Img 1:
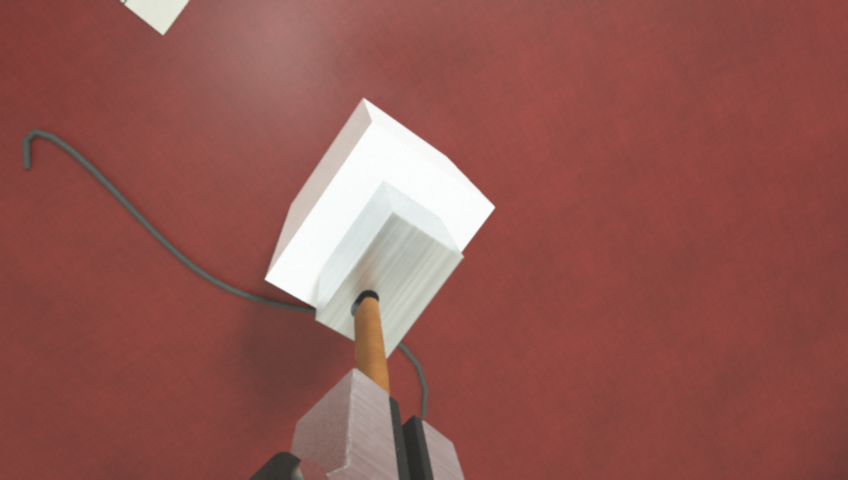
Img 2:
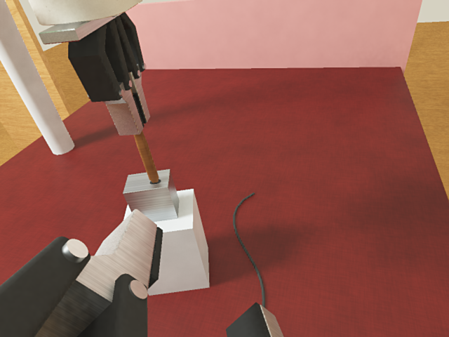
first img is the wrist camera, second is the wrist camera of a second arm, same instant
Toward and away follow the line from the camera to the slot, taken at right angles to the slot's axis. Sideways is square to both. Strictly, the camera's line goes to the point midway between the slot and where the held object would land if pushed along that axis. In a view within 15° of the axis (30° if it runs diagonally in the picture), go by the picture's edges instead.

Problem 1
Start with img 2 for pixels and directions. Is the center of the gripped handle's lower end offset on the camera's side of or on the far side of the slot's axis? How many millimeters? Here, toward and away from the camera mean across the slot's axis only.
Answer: far side, 0.3 mm

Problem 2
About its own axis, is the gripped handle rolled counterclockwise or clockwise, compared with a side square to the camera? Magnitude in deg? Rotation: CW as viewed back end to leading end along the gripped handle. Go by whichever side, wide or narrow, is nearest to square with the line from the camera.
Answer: Unclear from this view: probably between 25.0° clockwise and 14.0° counterclockwise. I'd look again from closer, or from another side.

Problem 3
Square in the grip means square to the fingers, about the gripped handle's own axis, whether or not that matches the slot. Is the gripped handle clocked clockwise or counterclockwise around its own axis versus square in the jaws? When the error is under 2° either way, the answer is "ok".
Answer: counterclockwise
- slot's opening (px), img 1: (364, 304)
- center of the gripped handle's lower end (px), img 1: (365, 304)
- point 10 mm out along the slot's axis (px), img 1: (365, 320)
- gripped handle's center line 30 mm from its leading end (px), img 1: (370, 357)
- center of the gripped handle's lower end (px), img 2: (155, 181)
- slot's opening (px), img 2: (155, 181)
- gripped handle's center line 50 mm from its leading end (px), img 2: (139, 135)
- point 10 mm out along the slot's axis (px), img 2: (152, 173)
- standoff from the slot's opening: 0.2 mm
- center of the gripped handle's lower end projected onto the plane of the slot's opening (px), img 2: (155, 181)
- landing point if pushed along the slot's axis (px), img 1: (365, 304)
